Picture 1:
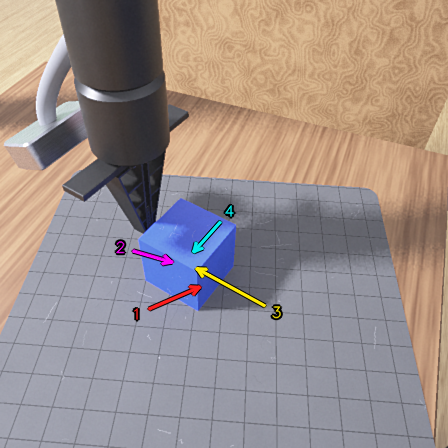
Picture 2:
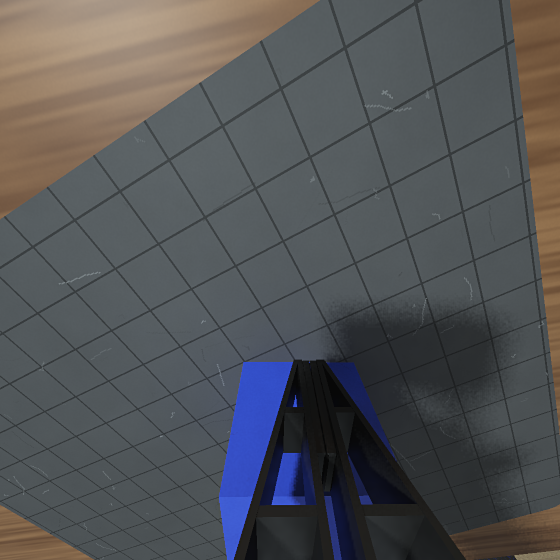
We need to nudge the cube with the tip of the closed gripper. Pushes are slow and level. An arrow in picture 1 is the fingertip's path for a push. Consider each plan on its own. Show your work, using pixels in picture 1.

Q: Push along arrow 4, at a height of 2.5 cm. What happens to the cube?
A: Center of mass: (189, 253)
Path: (219, 222) to (193, 251)
The line of the push goes through the center of mass.
That leaves almost no lever to turn it.
Answer: It slides along with almost no turn.

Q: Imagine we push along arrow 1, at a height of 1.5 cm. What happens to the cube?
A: Center of mass: (189, 253)
Path: (149, 308) to (199, 287)
Looking along the push, its line passes 2.7 cm right of the center of mass.
Pushing on the right turns it counterclockwise.
Answer: It slides, and turns counterclockwise by about 25° (seen from above).
